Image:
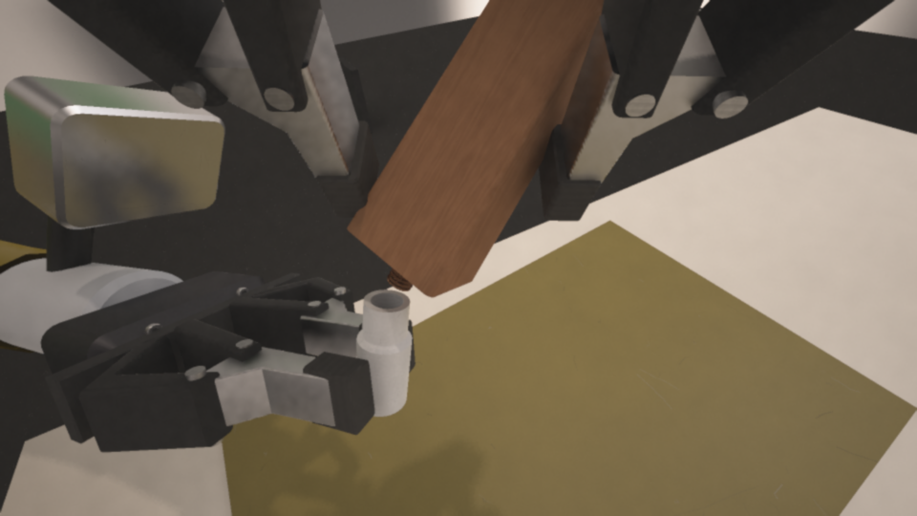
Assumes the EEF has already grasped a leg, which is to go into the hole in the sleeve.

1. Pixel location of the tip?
(398, 283)
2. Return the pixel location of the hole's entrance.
(387, 300)
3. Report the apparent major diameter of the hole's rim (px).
33 px
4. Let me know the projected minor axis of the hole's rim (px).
16 px
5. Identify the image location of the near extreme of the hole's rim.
(386, 308)
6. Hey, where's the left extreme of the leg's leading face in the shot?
(386, 278)
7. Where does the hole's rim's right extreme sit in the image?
(403, 301)
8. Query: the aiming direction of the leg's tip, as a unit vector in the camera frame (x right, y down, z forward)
[-0.52, 0.80, 0.30]
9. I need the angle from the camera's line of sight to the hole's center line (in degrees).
61°
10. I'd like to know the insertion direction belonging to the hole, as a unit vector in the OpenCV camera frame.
[-0.12, 0.92, 0.37]
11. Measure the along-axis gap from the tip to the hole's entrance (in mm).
4.0 mm
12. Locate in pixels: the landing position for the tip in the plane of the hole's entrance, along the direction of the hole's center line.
(397, 295)
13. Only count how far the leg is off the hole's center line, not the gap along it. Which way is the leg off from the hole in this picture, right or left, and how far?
Right, 3.0 mm
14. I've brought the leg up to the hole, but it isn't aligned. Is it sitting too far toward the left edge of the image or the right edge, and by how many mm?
The right edge, 3.0 mm
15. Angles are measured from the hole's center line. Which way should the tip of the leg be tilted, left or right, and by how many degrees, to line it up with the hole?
Right, 24 degrees
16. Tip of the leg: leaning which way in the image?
Left
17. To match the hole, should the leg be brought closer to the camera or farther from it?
Closer
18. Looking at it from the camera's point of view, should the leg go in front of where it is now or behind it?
front
